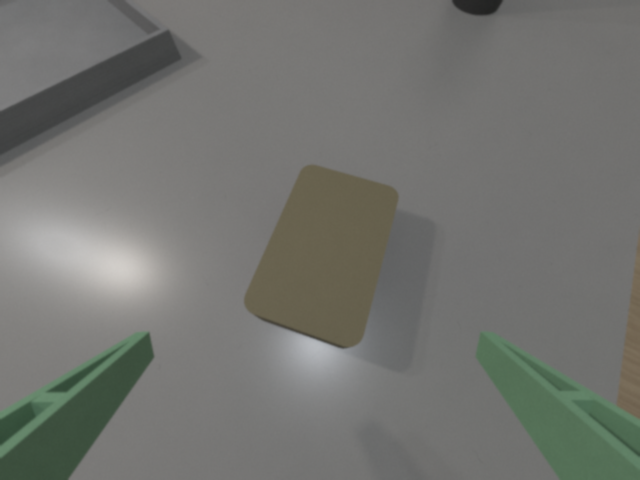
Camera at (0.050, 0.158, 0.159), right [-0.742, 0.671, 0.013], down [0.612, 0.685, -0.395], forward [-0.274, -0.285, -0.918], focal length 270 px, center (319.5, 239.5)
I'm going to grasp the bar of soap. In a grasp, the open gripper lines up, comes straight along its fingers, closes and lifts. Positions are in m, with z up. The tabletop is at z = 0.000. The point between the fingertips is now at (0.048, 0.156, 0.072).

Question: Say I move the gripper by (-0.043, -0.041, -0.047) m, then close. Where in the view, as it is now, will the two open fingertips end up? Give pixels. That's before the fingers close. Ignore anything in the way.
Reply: (234, 232) and (413, 233)

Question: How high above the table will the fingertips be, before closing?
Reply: 0.025 m

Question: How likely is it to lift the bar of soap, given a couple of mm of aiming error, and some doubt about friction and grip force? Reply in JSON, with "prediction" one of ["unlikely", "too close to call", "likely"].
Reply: {"prediction": "likely"}

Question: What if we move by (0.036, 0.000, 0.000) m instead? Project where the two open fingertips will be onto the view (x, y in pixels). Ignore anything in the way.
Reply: (27, 442) and (399, 440)

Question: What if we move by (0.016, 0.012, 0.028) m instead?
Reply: (11, 457) and (565, 453)
